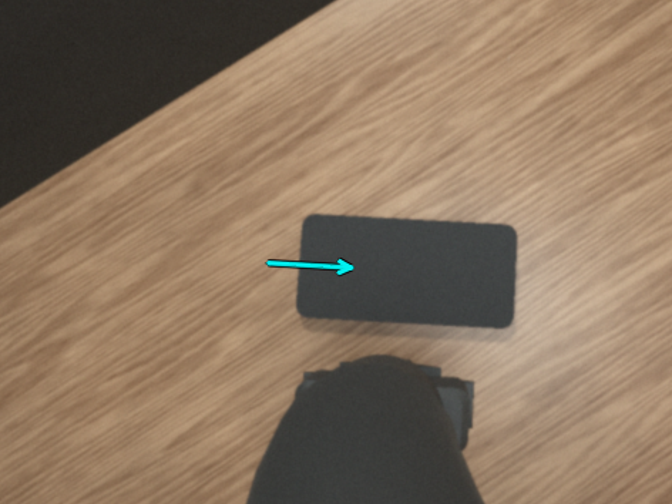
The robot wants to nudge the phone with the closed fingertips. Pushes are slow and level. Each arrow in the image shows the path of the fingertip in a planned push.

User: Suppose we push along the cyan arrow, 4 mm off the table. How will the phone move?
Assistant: It slides along with almost no turn.
